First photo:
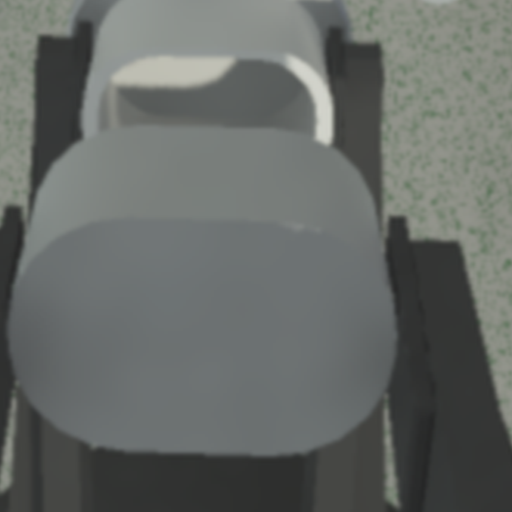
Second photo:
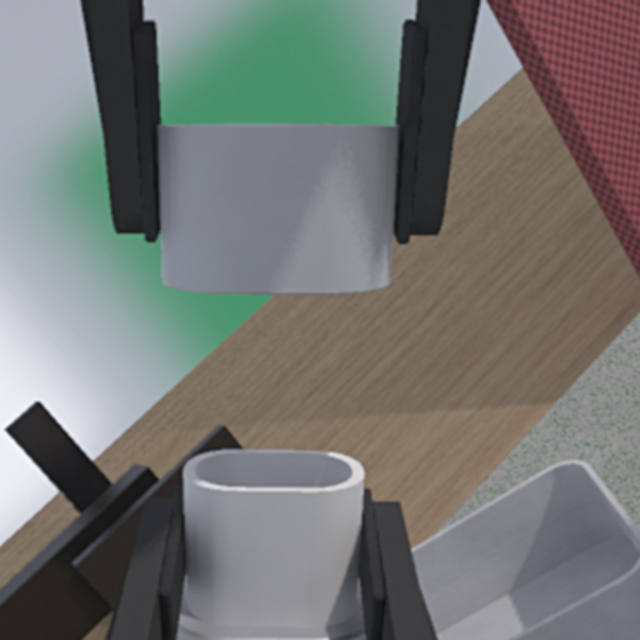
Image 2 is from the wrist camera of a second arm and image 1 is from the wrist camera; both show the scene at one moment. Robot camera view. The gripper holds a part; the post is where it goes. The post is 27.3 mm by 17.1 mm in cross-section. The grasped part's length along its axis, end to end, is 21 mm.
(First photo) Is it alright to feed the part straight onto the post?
Yes. It's lined up and straight, so guide it straight on.
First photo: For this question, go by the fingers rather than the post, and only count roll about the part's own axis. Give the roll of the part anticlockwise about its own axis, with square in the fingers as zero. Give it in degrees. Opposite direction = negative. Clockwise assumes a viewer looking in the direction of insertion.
0
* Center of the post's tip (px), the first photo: (206, 123)
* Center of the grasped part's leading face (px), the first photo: (204, 234)
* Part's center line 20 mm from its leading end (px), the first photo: (201, 337)
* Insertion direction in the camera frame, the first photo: [0.05, -0.40, 0.91]
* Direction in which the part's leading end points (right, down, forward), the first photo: [0.05, -0.40, 0.91]
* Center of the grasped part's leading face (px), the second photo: (275, 280)
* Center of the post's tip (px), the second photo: (273, 469)
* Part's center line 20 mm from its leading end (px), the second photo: (277, 129)
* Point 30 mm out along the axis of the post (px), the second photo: (276, 269)
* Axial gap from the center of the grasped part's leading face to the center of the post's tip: 0.0285 m
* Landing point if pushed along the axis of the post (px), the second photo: (273, 469)
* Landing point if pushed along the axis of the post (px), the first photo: (206, 123)
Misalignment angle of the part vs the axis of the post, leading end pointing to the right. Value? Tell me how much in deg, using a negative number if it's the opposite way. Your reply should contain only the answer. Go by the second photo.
0
